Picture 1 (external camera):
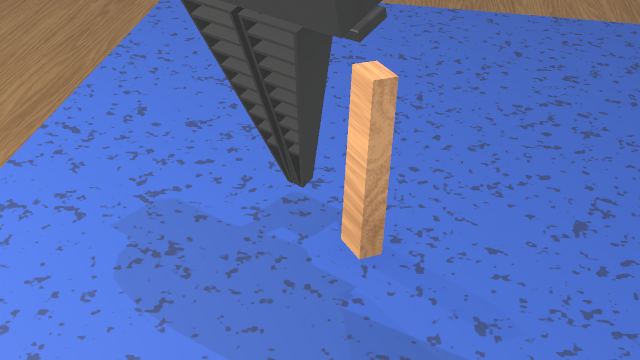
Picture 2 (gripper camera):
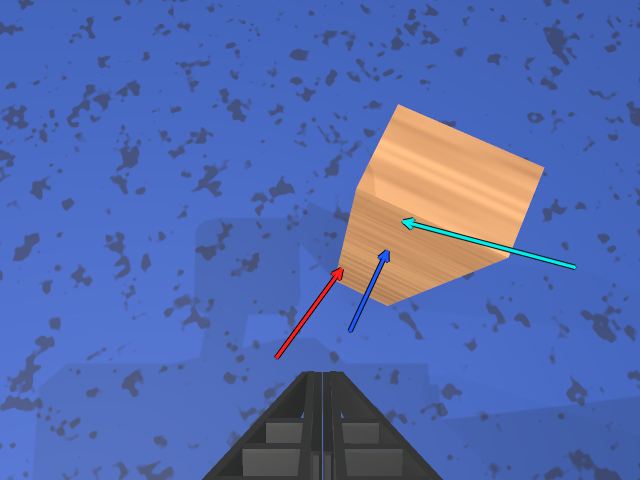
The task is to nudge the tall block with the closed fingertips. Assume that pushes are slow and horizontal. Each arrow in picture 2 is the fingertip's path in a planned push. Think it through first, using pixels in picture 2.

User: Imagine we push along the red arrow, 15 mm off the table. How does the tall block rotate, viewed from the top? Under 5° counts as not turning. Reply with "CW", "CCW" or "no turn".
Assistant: Center of mass: [390, 250]
Path: [276, 357] to [340, 269]
Looking along the push, its line passes 10 mm left of the center of mass.
Pushing on the left turns it clockwise.
Answer: CW
